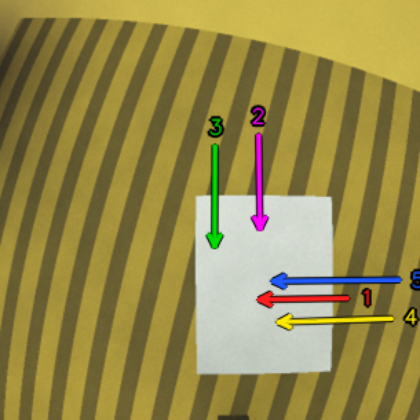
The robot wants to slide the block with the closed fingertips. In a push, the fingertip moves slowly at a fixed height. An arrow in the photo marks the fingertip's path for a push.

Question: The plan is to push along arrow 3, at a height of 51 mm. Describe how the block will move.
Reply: It slides, and turns counterclockwise by about 10° (seen from above).
